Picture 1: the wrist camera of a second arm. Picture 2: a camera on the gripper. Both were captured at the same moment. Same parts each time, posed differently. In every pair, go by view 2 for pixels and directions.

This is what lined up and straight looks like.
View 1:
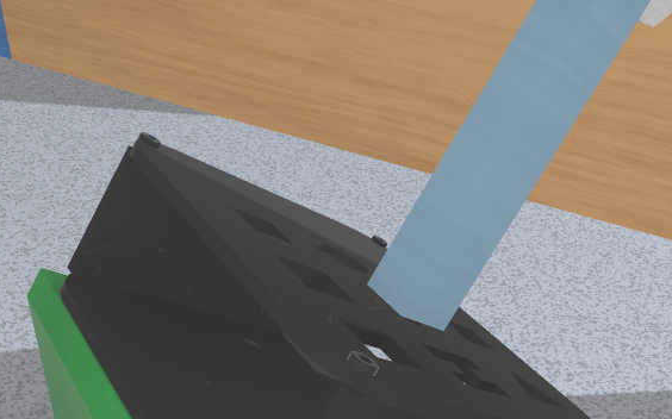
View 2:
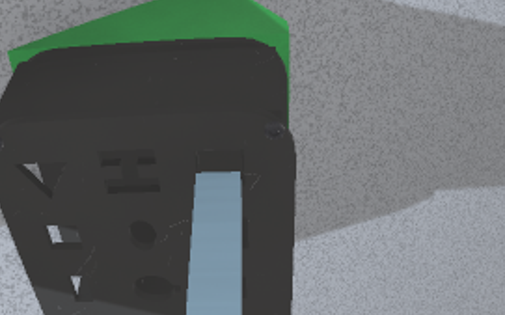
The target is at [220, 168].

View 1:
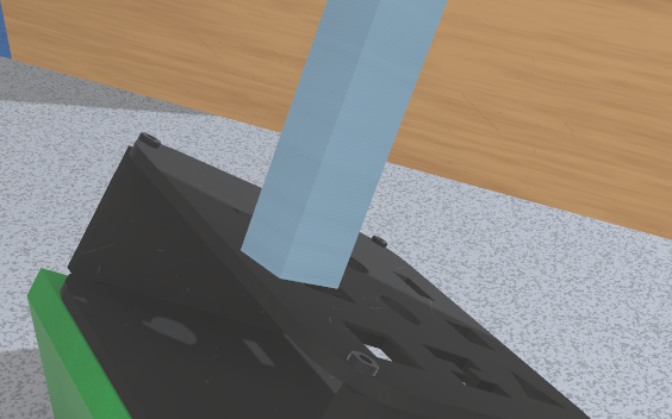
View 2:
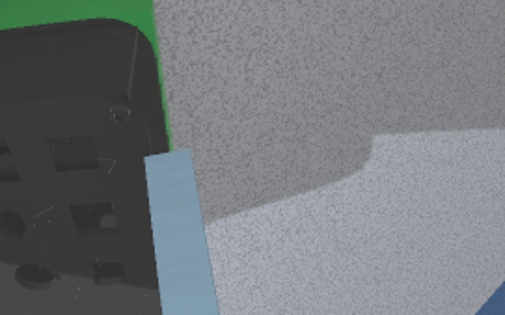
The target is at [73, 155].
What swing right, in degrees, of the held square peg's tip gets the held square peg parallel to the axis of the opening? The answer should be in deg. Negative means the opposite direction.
8

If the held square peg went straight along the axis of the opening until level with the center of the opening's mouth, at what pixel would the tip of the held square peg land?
[171, 148]

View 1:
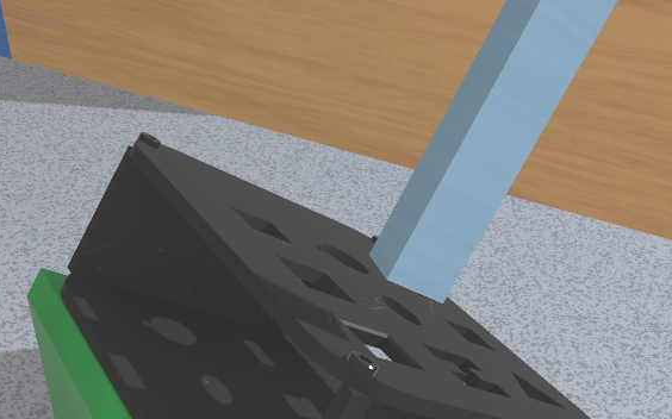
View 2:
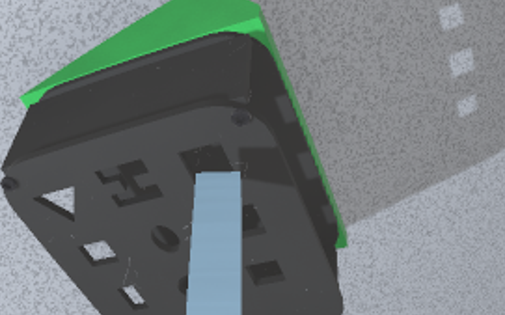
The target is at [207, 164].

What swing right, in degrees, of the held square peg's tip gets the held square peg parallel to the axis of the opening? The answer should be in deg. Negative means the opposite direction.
3

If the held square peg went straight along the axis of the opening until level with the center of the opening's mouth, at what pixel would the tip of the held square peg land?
[223, 155]

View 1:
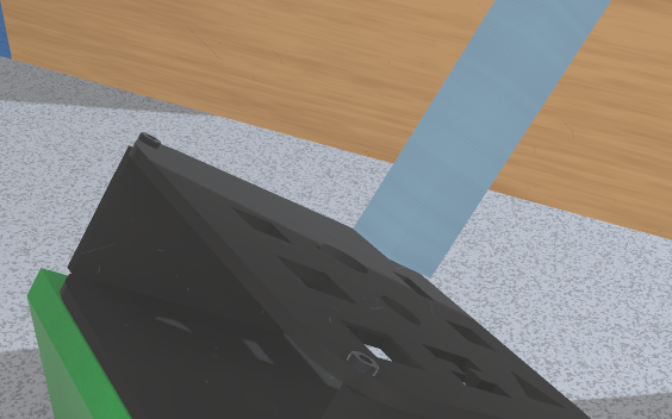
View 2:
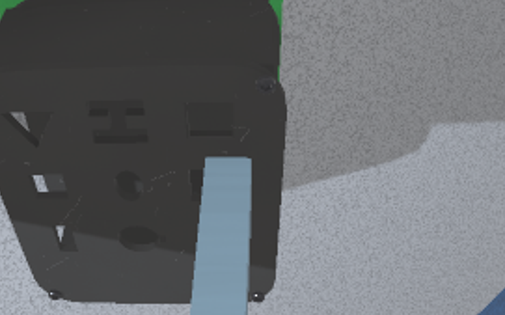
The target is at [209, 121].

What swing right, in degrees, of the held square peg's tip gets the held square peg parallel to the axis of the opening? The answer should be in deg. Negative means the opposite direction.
-2

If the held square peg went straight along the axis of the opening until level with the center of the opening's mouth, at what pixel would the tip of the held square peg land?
[229, 133]

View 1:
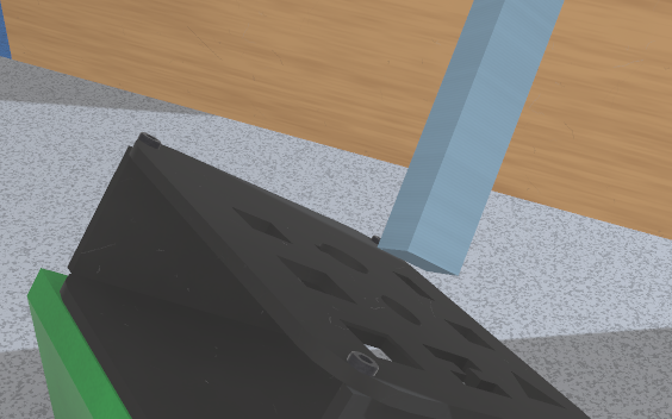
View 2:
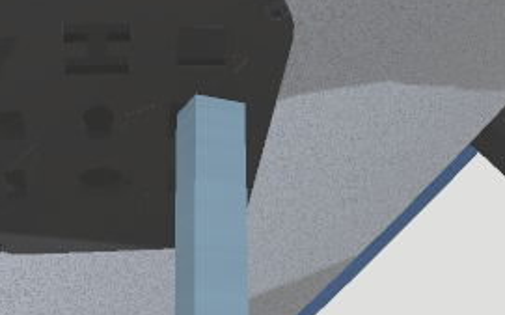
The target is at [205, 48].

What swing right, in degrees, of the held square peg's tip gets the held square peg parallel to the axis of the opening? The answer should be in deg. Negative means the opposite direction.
-8

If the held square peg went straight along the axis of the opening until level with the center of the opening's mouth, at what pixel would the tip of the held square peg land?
[202, 60]

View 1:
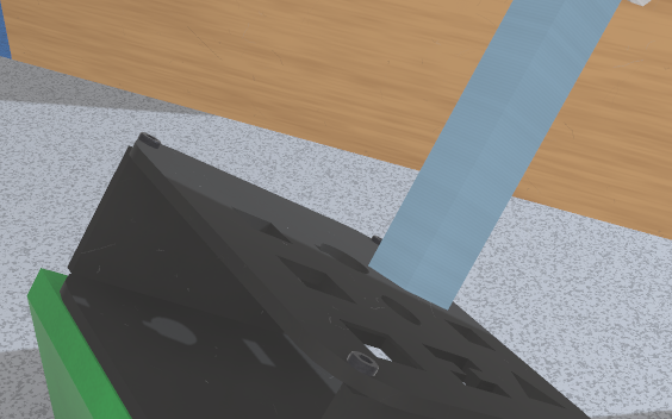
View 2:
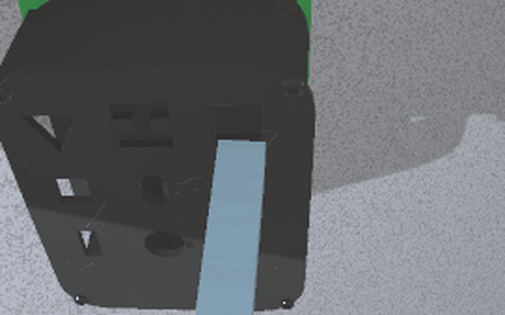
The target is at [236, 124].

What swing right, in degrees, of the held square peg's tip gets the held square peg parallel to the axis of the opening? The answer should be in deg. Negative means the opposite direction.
-2

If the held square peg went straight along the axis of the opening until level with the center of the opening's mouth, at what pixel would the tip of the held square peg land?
[243, 124]
